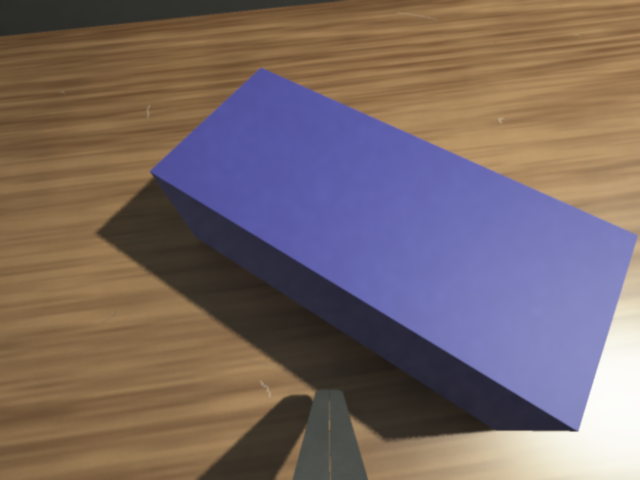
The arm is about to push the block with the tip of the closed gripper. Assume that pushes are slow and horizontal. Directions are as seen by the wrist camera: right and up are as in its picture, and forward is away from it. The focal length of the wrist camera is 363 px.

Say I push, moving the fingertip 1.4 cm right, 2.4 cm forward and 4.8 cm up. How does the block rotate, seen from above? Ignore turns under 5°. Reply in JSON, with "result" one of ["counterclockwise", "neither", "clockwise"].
{"result": "neither"}

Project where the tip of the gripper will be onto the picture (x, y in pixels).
[360, 254]
